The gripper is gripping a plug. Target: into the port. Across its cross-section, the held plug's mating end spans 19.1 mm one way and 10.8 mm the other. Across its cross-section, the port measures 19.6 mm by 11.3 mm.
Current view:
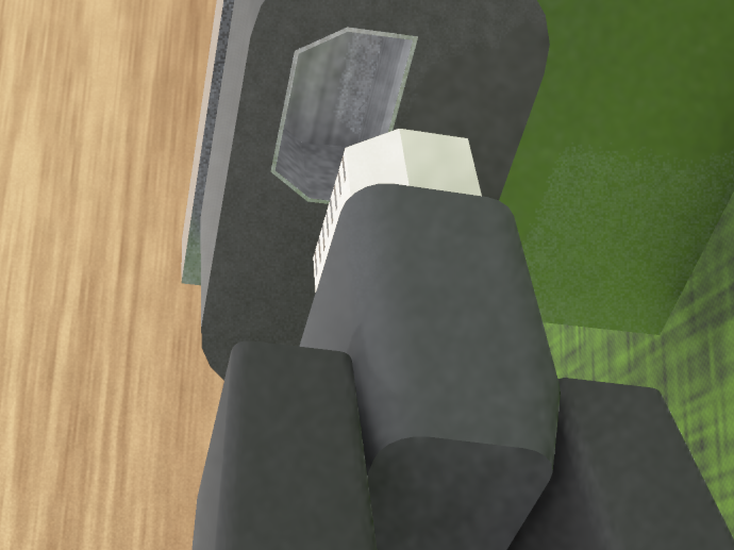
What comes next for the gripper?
Swing the plug's rear end 3 degrees right and 5 degrees closer to the camera, pivoting on its tip. Shift the plug 2.4 mm left and 2.5 mm closer to the camera. Then slide it straight in.
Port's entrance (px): [338, 120]
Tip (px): [382, 211]
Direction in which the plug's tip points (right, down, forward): [0.02, -0.73, 0.69]
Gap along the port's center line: 15.4 mm
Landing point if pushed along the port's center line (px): [364, 135]
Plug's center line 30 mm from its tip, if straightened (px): [432, 419]
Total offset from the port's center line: 3.4 mm
